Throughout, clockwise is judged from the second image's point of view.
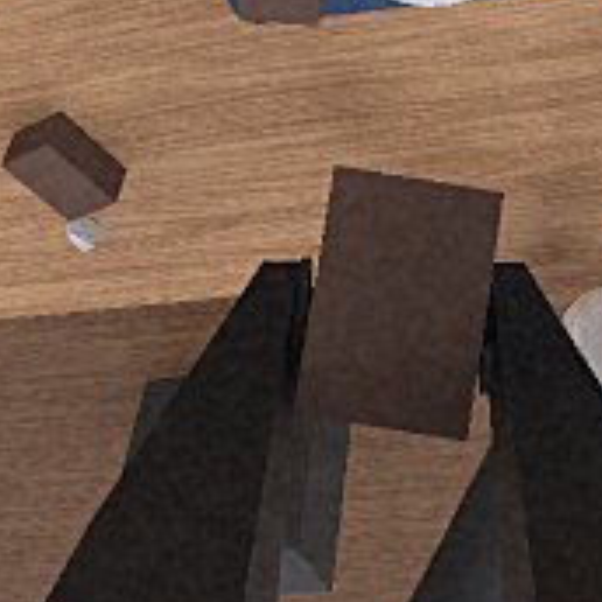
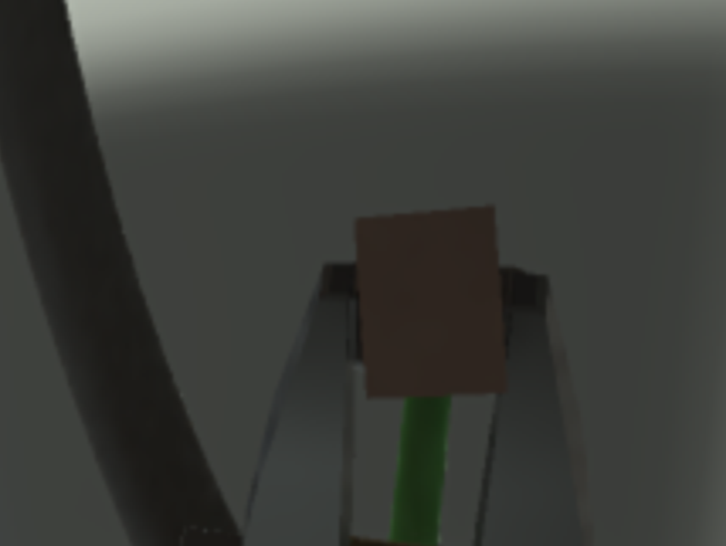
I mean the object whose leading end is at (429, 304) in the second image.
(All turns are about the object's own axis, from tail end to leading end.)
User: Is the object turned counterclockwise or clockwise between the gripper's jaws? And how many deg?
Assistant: 9° counterclockwise
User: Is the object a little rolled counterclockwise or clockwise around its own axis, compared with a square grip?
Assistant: Counterclockwise
